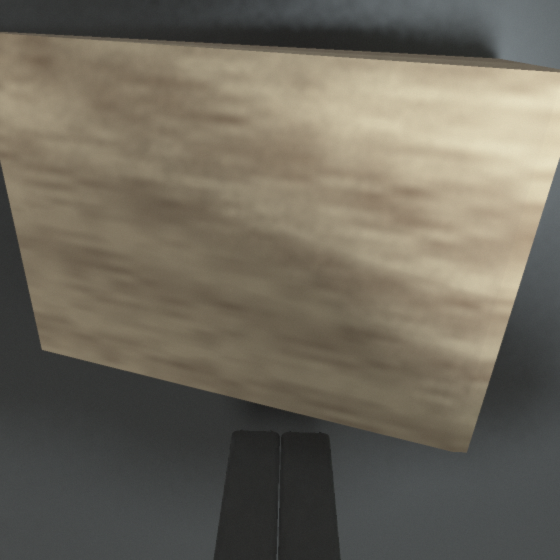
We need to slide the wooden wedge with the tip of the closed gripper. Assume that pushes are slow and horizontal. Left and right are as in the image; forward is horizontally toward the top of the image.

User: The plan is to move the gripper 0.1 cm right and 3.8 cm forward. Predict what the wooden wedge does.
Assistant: It slides along with almost no turn.

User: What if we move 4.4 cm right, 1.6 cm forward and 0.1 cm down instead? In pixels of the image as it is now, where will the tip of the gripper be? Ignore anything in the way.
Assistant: (551, 378)
